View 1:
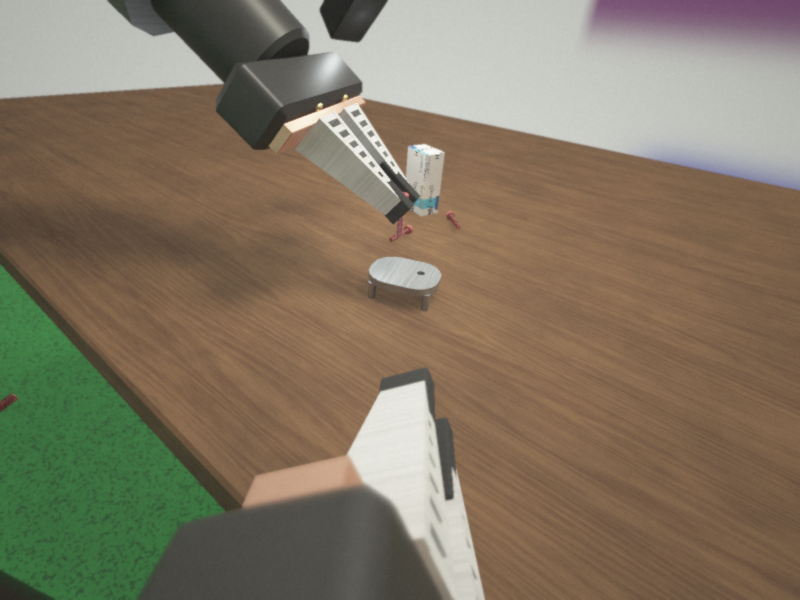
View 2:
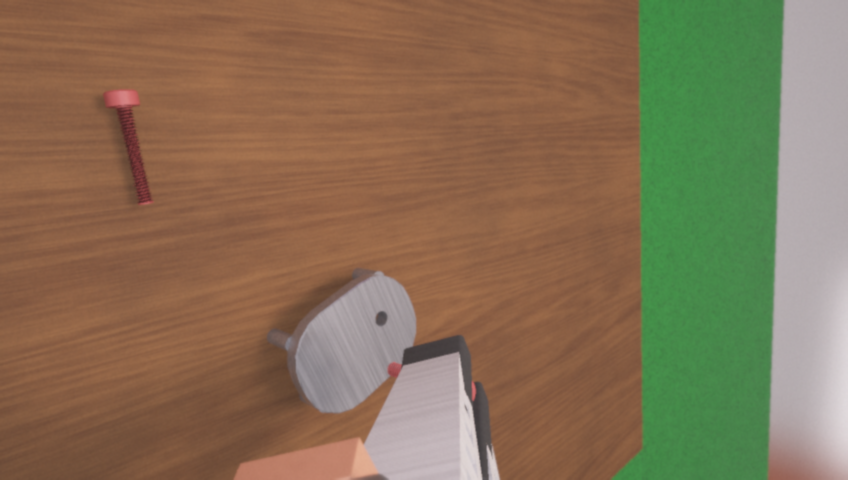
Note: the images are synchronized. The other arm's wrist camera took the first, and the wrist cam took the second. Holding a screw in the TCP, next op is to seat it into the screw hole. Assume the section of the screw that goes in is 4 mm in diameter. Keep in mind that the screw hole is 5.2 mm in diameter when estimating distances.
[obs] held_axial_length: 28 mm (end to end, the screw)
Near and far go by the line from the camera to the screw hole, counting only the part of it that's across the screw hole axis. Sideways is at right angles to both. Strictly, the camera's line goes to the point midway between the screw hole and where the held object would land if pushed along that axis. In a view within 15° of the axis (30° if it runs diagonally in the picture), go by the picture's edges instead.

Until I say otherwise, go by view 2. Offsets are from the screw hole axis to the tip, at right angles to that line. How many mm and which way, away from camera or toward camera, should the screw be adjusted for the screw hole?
9.8 mm away from the camera.
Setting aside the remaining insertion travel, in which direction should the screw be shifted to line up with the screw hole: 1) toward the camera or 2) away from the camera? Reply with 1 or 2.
2
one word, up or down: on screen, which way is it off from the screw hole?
down
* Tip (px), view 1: (399,237)
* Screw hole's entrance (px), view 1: (420,273)
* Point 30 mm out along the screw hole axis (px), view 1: (425,231)
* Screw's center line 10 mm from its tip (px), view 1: (400,222)
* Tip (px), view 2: (392,368)
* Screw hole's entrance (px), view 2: (381,318)
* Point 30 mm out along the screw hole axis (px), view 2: (445,336)
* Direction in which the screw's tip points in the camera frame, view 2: [-0.69, -0.05, 0.73]
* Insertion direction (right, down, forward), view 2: [-0.68, -0.07, 0.73]
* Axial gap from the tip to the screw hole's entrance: 23.1 mm
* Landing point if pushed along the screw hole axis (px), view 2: (345,350)
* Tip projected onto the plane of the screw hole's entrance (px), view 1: (396,268)
